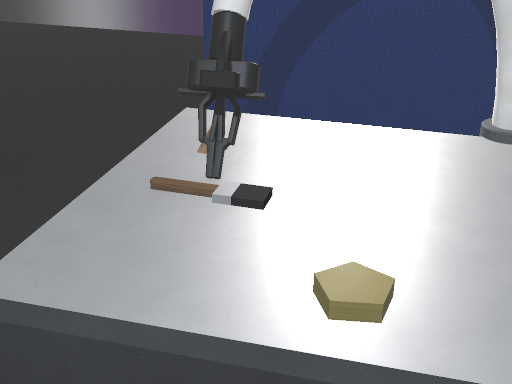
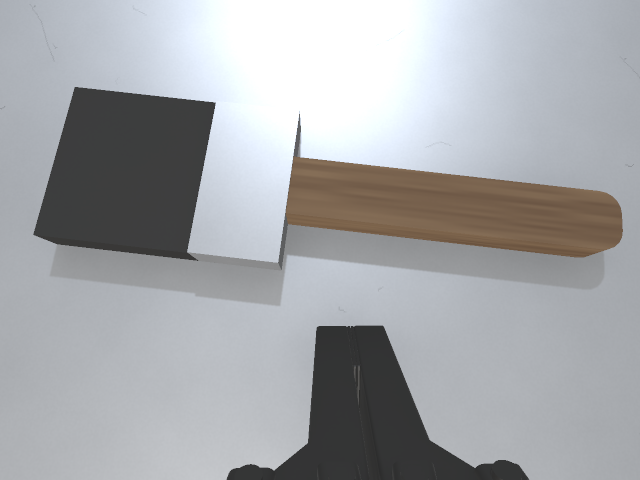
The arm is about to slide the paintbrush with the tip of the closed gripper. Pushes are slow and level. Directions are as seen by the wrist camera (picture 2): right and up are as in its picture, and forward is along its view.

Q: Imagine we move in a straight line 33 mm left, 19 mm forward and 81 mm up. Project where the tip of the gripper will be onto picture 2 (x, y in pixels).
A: (247, 93)

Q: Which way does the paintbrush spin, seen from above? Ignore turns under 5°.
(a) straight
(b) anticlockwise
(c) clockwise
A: b
